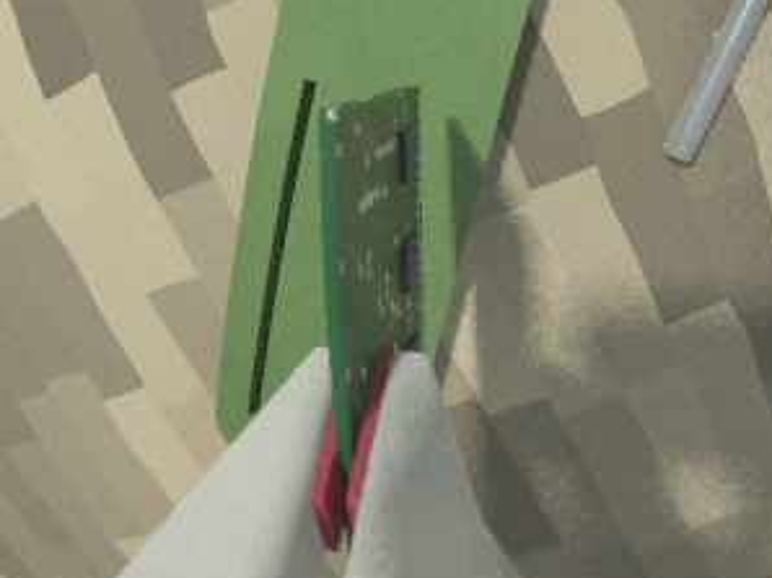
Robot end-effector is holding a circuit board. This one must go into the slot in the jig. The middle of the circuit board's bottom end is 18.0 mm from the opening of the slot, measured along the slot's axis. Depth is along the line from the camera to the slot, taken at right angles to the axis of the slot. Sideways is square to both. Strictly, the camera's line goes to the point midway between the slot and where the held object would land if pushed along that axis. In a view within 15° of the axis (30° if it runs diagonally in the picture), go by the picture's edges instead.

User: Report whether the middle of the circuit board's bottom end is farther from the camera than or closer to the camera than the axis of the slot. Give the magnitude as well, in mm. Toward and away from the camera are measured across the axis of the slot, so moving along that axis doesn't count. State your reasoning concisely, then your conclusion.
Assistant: Leading end at [418, 312], slot at [274, 266]
Gap along the axis ≈ 18.0 mm
Pushed straight in, it lands at [431, 264]
Its miss has a component of 72.9 px closer to the camera
Scale that way ≈ 5.15 px/mm
Offset = 72.9 / 5.15 = 14.2 mm
So: closer, 14.2 mm
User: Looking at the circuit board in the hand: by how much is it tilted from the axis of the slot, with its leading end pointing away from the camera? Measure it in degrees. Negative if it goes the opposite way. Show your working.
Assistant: If it were straight, the circuit board would be seen about 28° from end-on
It's seen about 22° from end-on
Its rear end leans 28 - 22 = 6° closer to the camera, so its leading end points farther from the camera
So: 6
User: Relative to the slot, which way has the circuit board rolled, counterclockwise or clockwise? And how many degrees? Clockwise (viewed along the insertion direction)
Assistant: counterclockwise, 15°
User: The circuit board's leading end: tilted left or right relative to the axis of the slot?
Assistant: right
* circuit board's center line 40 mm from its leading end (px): [354, 438]
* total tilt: 8°
